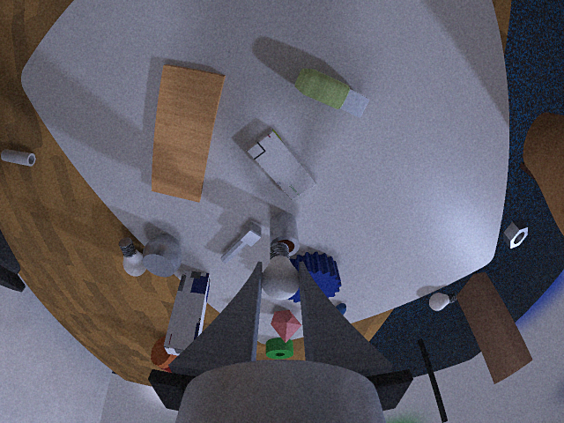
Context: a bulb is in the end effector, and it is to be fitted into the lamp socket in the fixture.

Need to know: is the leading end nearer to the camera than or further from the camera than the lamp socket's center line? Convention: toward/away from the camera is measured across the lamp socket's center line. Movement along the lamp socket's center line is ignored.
nearer
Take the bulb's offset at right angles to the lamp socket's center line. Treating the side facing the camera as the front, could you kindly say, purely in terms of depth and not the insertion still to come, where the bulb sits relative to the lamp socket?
In front of it
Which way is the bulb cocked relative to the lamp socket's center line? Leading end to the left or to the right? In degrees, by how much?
0°
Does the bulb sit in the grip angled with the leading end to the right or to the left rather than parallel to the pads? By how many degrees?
left, 2°
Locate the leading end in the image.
(279, 248)
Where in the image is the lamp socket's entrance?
(284, 246)
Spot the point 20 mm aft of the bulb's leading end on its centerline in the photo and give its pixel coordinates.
(280, 269)
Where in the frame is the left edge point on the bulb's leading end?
(270, 248)
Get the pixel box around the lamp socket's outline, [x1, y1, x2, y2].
[274, 239, 294, 253]
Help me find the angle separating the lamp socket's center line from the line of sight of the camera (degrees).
45°
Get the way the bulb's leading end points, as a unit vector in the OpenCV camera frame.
[-0.03, -0.58, 0.81]
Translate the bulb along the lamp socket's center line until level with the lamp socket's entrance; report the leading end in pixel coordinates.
(279, 245)
